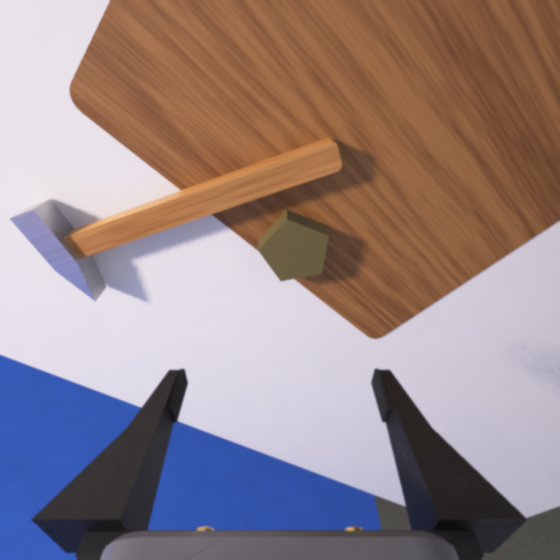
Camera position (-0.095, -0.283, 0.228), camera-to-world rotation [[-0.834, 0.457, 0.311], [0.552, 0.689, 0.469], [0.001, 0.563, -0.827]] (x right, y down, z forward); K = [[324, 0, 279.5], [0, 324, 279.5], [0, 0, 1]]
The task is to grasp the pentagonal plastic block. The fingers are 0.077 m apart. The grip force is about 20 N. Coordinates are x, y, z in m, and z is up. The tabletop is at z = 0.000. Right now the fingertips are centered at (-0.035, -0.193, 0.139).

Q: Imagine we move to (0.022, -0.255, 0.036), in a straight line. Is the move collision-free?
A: Yes.

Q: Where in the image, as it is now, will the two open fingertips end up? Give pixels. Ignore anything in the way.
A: (92, 225) and (211, 225)

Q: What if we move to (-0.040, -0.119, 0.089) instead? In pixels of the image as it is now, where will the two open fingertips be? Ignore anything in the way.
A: (288, 373) and (407, 373)

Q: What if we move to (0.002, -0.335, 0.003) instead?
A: (29, 80) and (159, 80)
